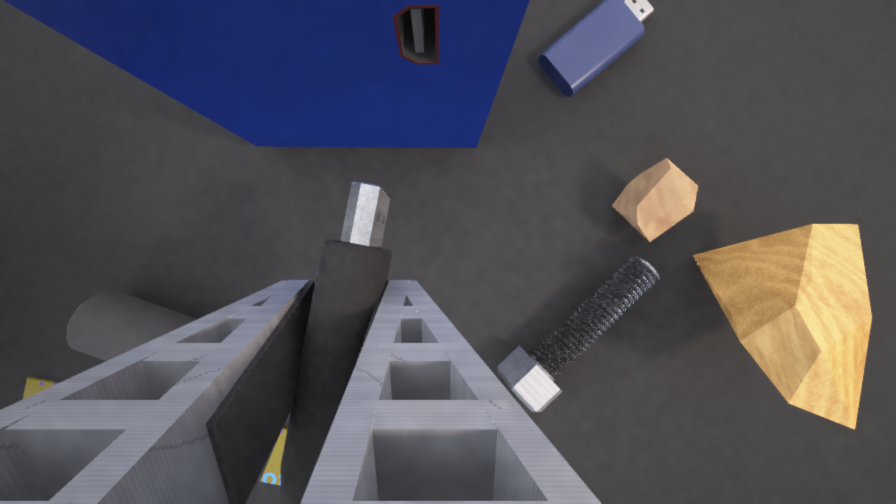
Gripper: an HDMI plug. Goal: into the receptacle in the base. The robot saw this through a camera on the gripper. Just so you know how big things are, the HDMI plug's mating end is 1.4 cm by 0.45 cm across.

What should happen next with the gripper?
Swing the HDMI plug's back end 11 degrees to the right, pivoting on its tip. Move the HDMI plug 7 mm to the right and 7 mm nearer to the camera. Then guide it straight in.
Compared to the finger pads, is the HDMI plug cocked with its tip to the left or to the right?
right
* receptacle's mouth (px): (418, 38)
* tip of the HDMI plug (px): (372, 189)
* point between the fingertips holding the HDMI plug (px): (352, 313)
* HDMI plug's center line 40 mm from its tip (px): (324, 437)
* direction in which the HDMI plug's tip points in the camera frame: [0.19, -0.98, 0.00]
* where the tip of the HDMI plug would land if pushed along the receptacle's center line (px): (371, 59)
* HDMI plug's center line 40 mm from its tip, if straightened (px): (372, 441)
